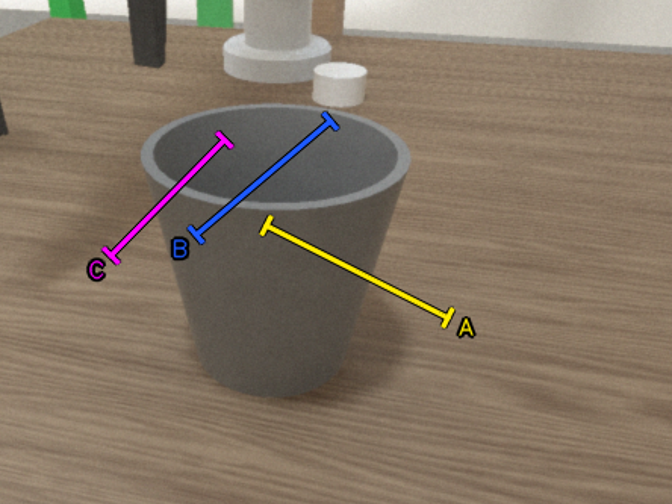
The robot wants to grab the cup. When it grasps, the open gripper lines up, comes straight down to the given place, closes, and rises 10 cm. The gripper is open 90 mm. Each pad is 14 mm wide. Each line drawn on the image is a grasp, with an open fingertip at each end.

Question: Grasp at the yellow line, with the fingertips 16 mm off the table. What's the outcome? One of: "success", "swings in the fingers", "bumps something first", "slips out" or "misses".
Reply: slips out
